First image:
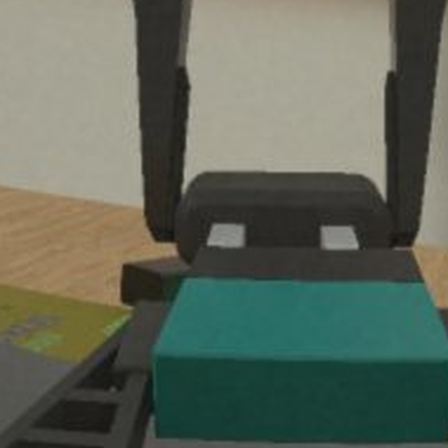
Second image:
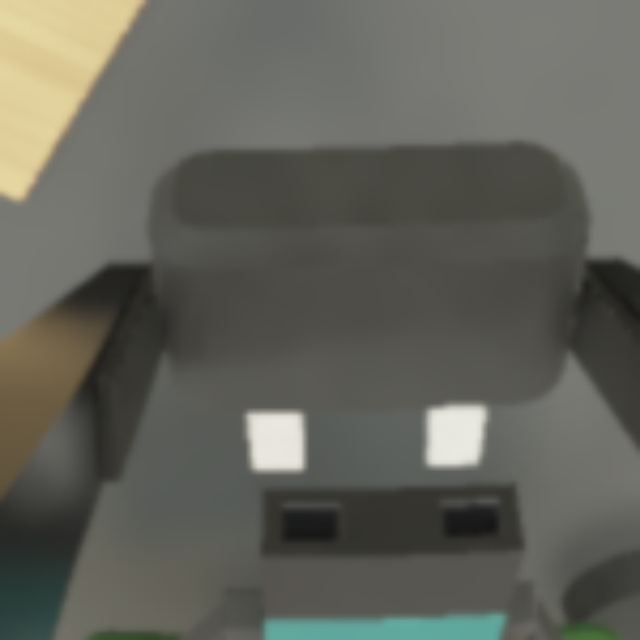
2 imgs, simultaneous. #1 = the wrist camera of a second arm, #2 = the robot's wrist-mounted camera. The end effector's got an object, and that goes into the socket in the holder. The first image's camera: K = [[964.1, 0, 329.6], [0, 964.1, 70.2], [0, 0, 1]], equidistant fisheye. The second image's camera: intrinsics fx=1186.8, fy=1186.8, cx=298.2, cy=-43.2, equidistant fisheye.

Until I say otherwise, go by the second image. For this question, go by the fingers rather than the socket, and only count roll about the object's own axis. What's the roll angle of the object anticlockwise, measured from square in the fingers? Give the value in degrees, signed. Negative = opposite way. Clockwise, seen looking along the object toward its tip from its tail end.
0

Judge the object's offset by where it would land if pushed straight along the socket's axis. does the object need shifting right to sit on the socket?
yes

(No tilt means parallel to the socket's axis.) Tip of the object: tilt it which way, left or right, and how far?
2° to the left

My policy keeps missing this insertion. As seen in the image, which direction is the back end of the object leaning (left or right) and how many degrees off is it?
Left, 2 degrees

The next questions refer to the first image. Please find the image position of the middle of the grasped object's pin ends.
(282, 256)

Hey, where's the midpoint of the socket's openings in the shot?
(305, 280)

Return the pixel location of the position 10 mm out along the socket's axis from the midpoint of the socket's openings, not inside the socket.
(305, 264)

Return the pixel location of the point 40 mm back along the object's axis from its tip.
(282, 213)

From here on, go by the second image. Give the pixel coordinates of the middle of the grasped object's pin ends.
(365, 457)

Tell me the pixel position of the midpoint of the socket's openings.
(392, 521)

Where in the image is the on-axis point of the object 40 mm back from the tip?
(368, 237)

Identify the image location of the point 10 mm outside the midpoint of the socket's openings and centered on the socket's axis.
(396, 482)

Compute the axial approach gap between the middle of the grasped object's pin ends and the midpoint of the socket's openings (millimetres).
15.8 mm

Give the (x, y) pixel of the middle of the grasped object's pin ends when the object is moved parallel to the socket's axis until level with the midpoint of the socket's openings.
(360, 521)

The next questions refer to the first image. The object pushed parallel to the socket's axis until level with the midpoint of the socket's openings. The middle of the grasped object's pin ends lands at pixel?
(280, 280)

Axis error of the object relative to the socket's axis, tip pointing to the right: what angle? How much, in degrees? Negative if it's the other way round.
+2

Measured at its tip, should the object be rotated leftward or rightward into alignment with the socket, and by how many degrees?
Leftward, 2°
